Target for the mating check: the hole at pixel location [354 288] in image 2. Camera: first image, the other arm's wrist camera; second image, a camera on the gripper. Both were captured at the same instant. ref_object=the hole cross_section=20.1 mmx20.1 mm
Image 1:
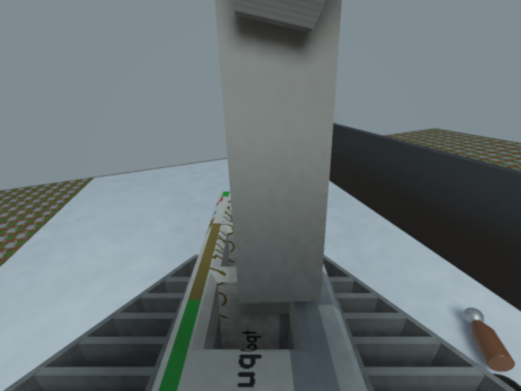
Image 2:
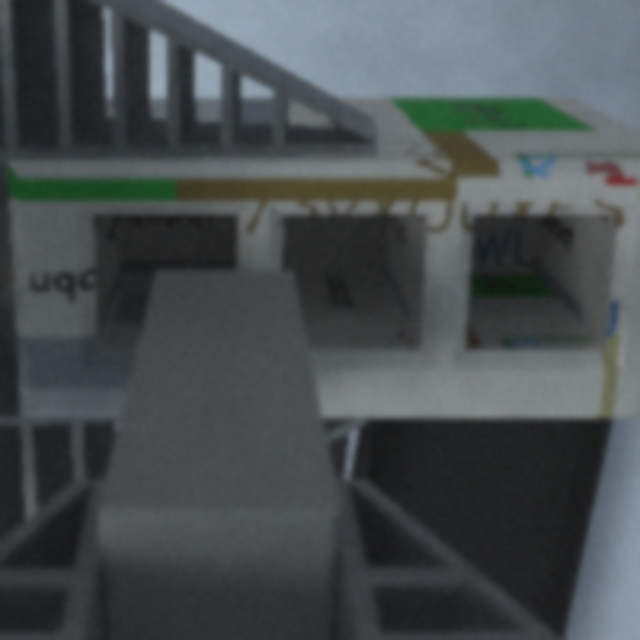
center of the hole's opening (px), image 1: [255, 243]
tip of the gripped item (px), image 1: [277, 277]
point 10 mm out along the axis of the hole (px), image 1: [254, 215]
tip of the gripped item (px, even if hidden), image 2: [224, 333]
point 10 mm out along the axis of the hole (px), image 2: [363, 313]
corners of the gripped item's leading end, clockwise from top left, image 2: [162, 273], [287, 273], [286, 391], [163, 391]
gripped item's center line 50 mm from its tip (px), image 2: [221, 509]
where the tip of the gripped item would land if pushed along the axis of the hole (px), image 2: [224, 329]
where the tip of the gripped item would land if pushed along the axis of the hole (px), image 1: [277, 281]
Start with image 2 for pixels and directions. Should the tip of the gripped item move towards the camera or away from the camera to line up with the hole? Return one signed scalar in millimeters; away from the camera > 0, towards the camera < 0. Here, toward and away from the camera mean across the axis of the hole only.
-2.8
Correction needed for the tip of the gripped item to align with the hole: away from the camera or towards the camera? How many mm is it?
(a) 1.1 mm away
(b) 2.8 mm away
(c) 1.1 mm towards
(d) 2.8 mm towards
d
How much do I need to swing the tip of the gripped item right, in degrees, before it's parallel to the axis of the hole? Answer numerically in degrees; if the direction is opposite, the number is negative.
0
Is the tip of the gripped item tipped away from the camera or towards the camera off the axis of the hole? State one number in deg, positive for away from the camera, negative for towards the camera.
2
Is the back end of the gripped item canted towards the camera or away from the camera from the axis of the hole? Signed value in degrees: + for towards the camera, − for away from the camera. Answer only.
2
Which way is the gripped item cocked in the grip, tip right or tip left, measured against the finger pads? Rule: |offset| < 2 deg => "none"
none
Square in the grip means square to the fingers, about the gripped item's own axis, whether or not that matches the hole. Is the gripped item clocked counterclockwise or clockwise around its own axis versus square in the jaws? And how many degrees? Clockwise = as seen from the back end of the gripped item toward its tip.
0 deg
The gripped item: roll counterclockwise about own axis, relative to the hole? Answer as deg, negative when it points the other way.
0
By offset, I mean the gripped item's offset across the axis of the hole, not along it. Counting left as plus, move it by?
-18.8 mm
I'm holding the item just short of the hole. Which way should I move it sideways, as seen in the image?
Right.
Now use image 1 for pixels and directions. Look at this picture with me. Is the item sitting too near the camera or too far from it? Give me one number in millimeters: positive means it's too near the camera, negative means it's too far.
+17.9 mm
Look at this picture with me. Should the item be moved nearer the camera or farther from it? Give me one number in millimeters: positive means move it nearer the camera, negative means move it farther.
-17.9 mm
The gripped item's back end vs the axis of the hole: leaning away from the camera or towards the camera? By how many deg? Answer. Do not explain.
0 deg
